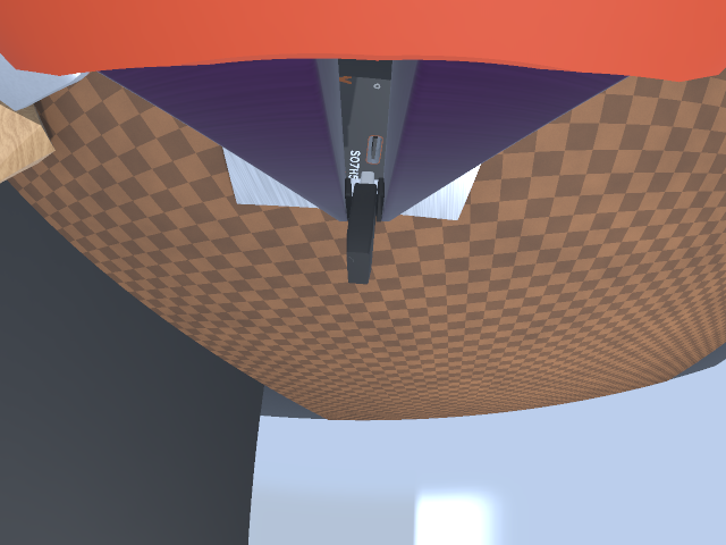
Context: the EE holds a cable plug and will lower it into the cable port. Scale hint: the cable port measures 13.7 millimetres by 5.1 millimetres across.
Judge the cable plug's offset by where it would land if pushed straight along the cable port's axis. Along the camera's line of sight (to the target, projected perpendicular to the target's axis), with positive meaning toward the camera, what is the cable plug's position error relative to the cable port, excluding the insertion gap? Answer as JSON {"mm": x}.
{"mm": -2.3}

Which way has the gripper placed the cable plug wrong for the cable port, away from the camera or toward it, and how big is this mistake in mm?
Away from the camera, 2.3 mm.

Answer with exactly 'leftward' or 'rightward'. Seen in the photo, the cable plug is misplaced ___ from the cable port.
leftward

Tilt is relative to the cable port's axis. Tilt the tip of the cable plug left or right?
Left

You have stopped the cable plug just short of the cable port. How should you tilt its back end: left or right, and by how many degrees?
Right, 3°

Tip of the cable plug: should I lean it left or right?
Left.

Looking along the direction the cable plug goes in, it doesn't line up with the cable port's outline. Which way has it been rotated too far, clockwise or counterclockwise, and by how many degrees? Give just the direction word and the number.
counterclockwise 4

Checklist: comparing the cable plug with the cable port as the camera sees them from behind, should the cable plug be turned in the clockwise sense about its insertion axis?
Yes

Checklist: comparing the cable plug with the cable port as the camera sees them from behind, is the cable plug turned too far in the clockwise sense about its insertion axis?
No
